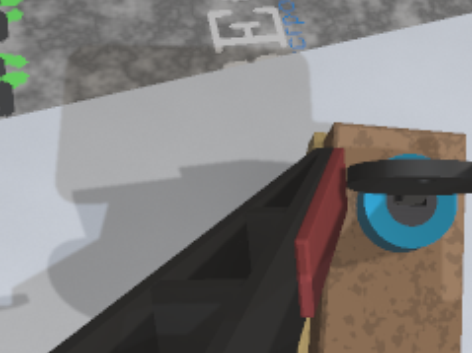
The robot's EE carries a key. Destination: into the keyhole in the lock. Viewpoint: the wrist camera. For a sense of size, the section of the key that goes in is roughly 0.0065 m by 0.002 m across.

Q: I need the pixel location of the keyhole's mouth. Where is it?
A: (411, 200)
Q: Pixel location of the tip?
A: (406, 200)
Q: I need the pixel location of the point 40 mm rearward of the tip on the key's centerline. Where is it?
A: (422, 175)
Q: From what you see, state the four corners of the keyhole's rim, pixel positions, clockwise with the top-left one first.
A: (397, 193), (426, 195), (426, 206), (396, 204)
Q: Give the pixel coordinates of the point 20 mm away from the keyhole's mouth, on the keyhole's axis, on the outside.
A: (432, 187)
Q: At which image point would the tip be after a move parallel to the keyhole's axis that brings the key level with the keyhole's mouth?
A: (396, 206)
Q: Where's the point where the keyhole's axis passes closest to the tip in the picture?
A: (421, 193)
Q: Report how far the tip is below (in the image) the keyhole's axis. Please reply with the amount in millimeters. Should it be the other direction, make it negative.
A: 1.7
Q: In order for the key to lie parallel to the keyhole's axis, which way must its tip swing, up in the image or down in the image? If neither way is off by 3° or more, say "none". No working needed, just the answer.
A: none
